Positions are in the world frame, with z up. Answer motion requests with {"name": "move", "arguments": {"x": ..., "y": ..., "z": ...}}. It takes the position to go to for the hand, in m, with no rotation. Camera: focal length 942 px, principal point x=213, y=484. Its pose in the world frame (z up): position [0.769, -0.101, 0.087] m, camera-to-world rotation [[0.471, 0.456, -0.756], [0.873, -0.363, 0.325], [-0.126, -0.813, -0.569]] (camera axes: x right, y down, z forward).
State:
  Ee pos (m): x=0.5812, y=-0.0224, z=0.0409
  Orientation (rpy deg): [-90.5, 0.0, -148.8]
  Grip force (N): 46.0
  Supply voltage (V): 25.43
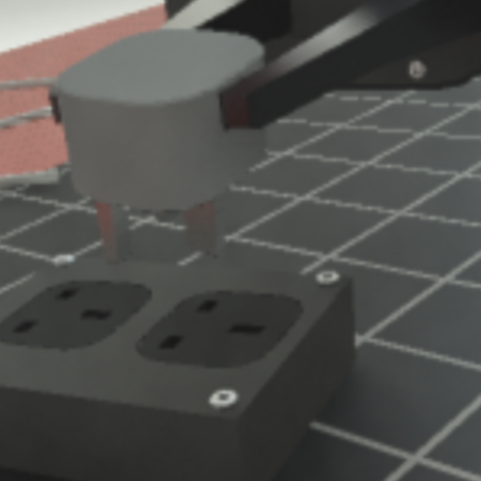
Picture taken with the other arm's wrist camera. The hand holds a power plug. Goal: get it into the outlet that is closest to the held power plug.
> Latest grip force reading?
46.0 N
